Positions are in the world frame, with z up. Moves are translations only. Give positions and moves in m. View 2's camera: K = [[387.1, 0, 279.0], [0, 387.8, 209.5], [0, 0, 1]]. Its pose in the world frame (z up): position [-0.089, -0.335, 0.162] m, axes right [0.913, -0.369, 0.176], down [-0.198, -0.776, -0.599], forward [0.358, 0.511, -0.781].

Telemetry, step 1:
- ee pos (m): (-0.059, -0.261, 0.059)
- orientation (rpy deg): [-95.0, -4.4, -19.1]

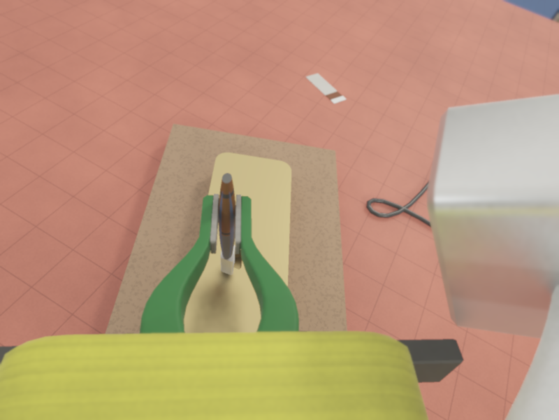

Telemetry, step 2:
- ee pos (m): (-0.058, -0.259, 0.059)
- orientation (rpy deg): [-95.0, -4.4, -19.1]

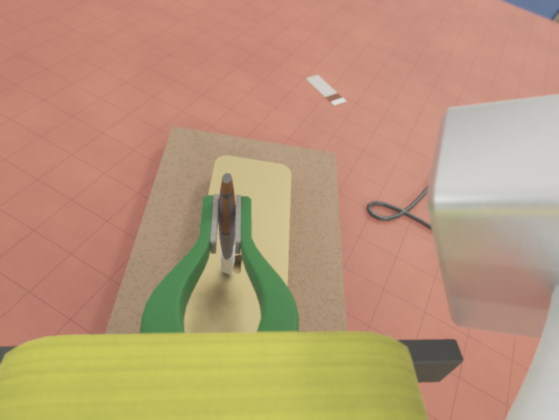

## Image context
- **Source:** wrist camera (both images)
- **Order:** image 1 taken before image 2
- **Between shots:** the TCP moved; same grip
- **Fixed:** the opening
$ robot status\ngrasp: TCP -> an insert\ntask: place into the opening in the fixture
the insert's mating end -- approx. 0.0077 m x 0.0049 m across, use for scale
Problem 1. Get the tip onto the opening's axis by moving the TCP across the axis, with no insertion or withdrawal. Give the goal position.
(-0.055, -0.258, 0.059)
